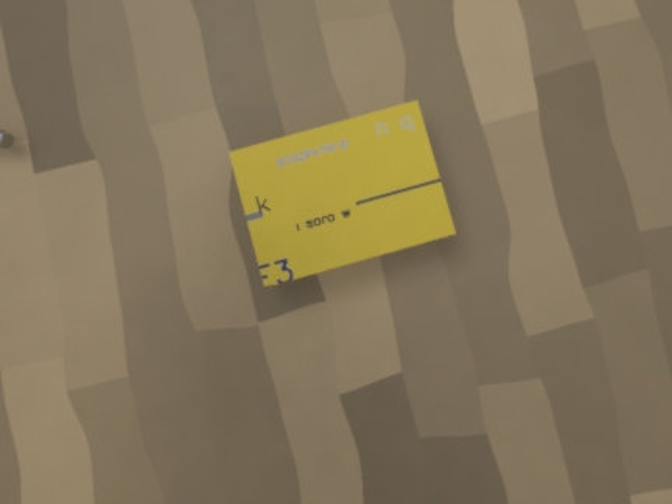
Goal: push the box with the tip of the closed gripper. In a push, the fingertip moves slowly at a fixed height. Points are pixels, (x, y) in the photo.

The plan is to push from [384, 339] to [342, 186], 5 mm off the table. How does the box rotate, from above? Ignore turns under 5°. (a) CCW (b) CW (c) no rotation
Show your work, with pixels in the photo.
In the photo, it goes mostly up.
The center of mass is at [344, 195].
The push's line passes through the center of mass.
Pushing up, through the center of mass, slides it with almost no turn.
Answer: c
